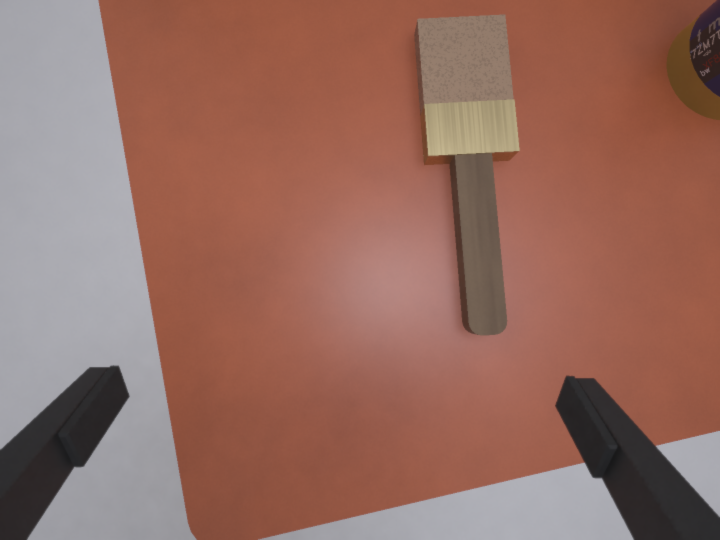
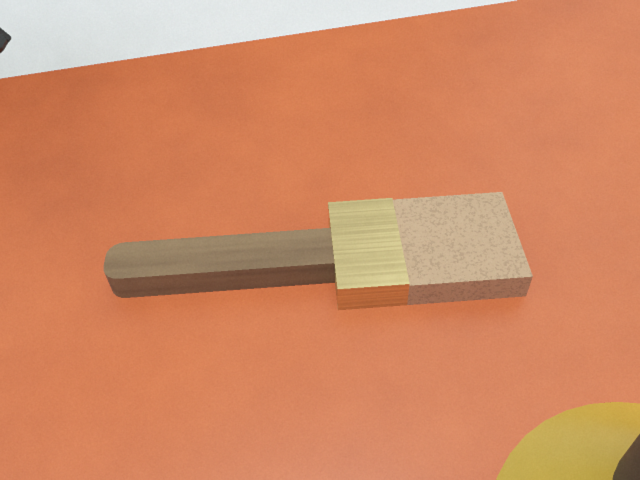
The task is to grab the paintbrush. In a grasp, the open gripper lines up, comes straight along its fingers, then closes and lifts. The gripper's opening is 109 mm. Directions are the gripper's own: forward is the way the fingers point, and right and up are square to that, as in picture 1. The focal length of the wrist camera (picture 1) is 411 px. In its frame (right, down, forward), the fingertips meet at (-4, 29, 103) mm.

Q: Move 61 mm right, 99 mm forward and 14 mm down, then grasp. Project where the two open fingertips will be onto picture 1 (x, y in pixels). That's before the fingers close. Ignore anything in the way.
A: (364, 253) and (592, 258)

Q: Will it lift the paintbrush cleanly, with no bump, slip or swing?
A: Yes
